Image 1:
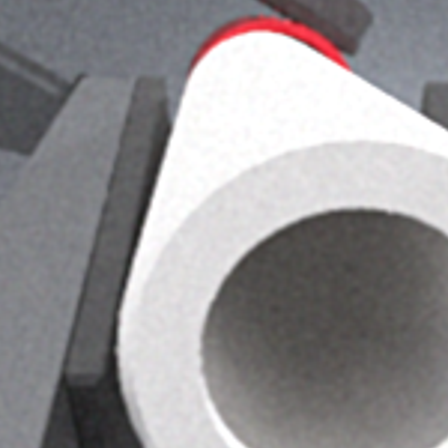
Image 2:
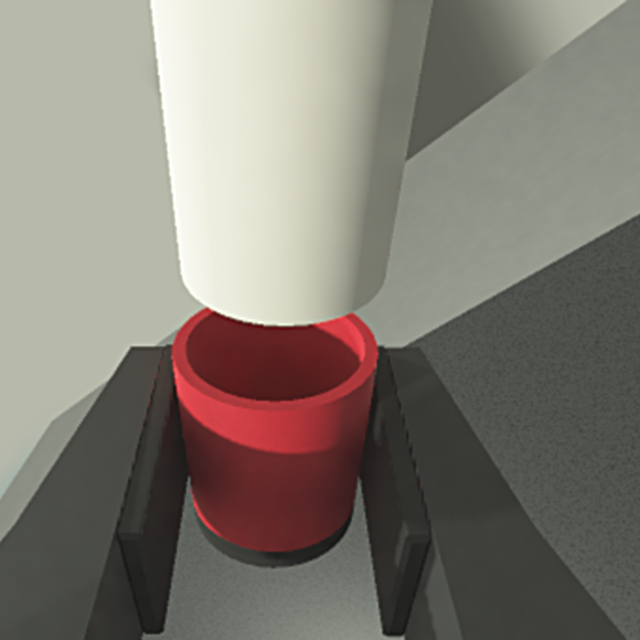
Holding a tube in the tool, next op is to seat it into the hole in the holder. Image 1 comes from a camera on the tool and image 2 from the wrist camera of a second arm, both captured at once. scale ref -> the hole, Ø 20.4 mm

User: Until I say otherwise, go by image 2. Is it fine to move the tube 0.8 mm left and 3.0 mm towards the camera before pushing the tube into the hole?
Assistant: Not yet. That move goes the wrong way. Swing the tube's rear end 3° away from the camera, pivoting on its tip. Move the tube 0.8 mm left and 3.0 mm away from the camera. Then slide it straight in.
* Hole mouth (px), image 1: (274, 109)
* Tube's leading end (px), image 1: (260, 114)
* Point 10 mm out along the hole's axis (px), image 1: (282, 119)
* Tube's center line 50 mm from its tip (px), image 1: (291, 195)
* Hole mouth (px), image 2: (274, 344)
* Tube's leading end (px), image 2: (283, 265)
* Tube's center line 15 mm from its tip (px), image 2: (288, 92)
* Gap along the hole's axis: 11.2 mm
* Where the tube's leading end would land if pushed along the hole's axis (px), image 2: (281, 360)
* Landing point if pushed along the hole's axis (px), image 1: (253, 102)
